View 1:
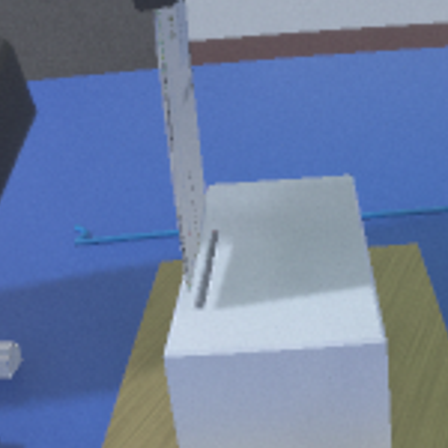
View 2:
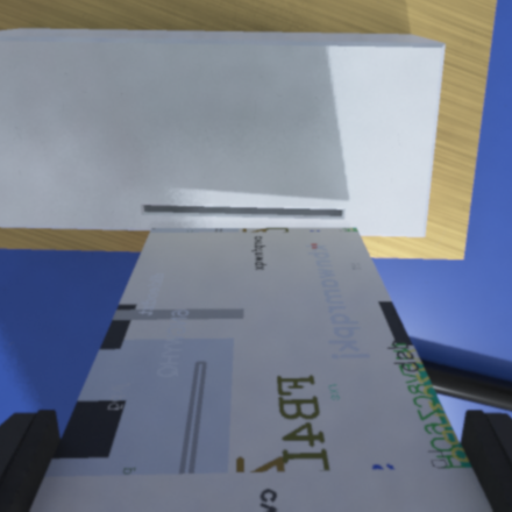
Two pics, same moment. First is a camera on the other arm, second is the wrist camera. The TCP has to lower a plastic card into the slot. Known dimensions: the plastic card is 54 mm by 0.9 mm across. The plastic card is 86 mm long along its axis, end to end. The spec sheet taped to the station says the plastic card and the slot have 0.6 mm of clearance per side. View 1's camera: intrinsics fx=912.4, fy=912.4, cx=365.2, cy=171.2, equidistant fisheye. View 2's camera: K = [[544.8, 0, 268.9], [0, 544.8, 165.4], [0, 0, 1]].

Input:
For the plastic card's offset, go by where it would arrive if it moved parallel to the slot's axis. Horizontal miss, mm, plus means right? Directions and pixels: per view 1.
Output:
-2 mm

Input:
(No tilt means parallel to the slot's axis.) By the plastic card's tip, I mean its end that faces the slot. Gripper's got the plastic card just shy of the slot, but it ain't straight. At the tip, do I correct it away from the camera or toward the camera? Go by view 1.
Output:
Toward

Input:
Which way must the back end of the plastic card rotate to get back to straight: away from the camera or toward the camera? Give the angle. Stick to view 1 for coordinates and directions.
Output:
Away from the camera, 4°

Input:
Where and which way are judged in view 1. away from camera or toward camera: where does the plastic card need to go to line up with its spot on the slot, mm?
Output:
away from camera, 3 mm
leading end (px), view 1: [197, 246]
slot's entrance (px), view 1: [208, 265]
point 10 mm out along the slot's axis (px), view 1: [204, 232]
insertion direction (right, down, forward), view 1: [0.05, 0.95, 0.31]
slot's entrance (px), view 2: [242, 211]
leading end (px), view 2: [254, 229]
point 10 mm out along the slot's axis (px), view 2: [239, 225]
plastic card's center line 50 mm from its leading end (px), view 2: [257, 342]
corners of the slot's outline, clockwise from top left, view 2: [144, 205], [341, 210], [341, 217], [144, 212]
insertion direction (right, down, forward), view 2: [0.03, -0.29, 0.96]
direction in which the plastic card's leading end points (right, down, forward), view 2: [-0.04, -0.29, 0.96]
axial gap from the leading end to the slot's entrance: 8 mm
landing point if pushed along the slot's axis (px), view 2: [256, 218]
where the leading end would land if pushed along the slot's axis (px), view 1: [200, 271]
